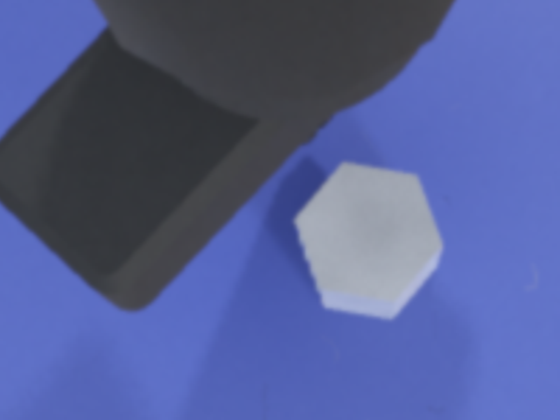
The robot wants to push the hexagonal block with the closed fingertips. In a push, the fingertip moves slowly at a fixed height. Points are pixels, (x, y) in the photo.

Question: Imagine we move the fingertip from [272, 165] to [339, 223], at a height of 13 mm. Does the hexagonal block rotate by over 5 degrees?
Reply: No.
